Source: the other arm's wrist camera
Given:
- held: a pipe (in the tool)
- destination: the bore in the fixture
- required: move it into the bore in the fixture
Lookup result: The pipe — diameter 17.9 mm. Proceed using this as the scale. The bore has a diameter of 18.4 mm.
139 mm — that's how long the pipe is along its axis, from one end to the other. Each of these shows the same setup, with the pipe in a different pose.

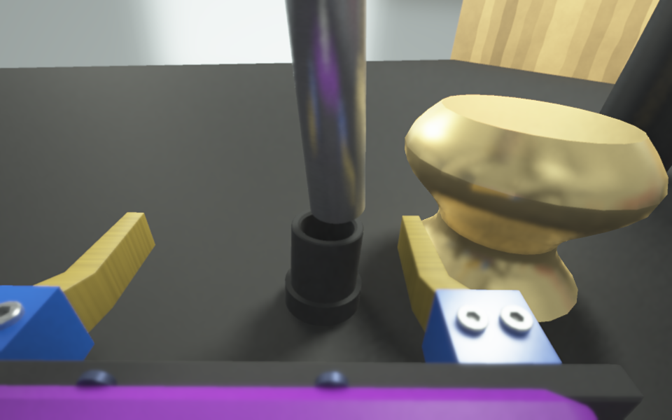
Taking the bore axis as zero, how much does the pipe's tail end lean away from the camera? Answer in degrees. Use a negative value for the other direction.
-10

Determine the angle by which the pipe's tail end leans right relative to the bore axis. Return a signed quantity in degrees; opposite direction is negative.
-7
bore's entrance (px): (327, 224)

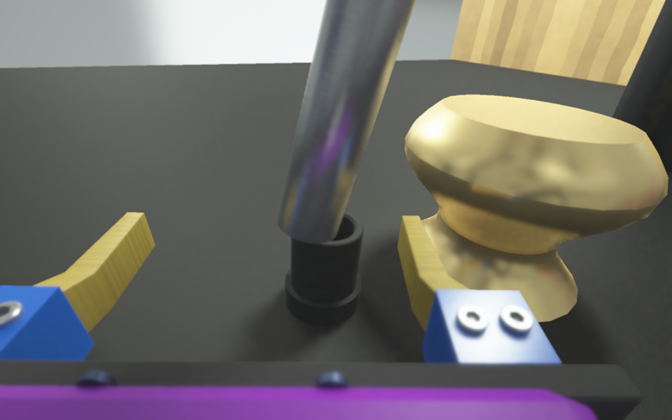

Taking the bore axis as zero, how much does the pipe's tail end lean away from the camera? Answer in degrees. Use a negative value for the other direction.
-1

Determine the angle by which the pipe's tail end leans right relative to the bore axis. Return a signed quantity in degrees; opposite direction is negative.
11
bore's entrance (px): (327, 224)
